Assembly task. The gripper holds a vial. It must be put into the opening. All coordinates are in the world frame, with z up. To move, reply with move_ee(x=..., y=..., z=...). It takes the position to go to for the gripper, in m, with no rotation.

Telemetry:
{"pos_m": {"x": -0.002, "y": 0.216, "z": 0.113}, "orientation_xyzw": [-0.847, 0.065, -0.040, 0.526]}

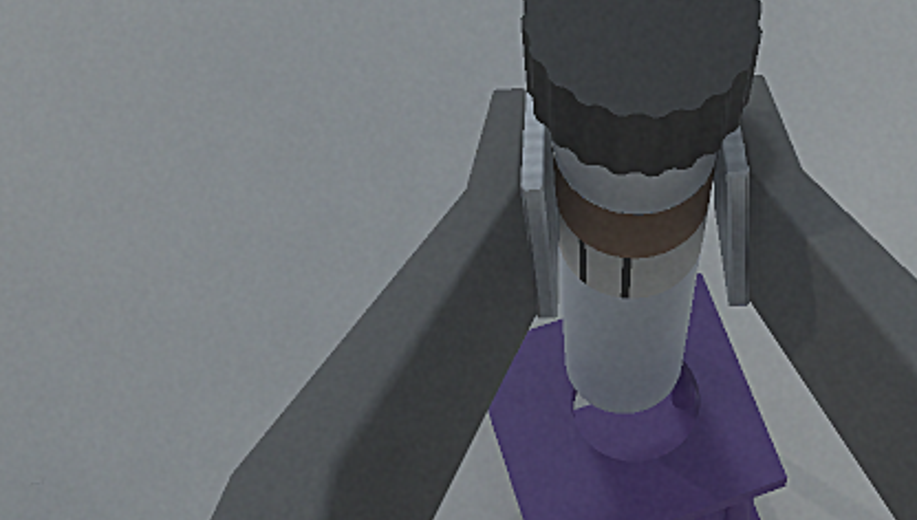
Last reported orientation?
[-0.847, 0.065, -0.040, 0.526]

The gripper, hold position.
move_ee(x=-0.002, y=0.216, z=0.113)
